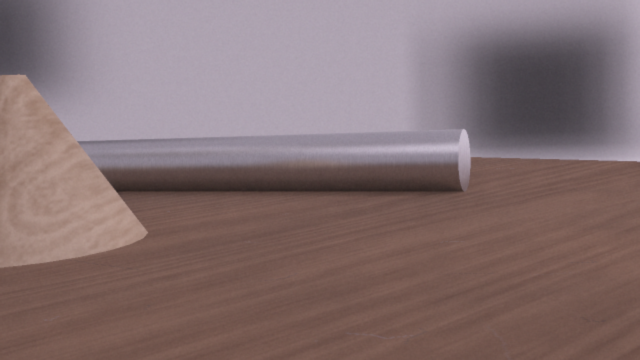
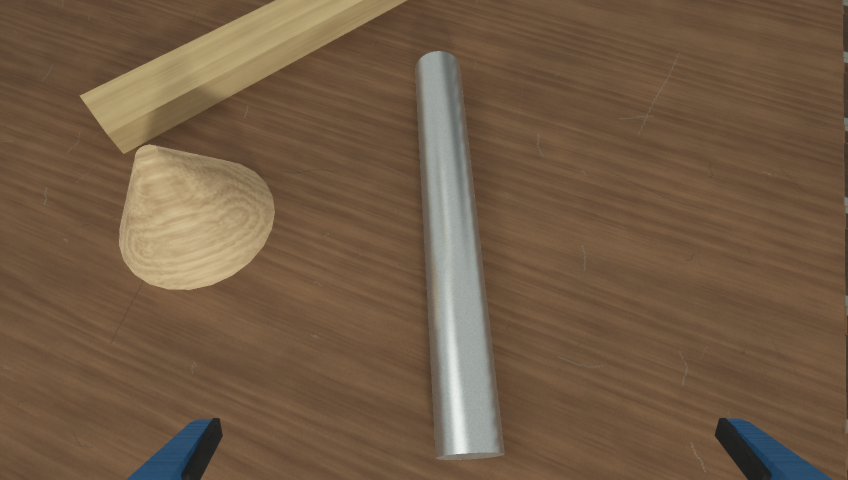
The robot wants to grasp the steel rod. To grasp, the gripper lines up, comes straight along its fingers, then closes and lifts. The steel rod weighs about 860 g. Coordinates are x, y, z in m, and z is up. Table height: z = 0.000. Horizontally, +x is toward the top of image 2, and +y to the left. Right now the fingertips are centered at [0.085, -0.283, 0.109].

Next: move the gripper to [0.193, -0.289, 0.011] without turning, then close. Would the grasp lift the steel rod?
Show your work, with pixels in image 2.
Open fingertips: [348, 221] and [558, 221]
Their height above the table: 0.011 m
Way in: clear.
The fingers overlap it by 0.026 m from their tips.
Width at the pads: 0.026 m
Once gripped, the pads press on it head-on.
Weight: about 860 g
Center of mass: [450, 222]
The pads can hold that.
Answer: Yes.
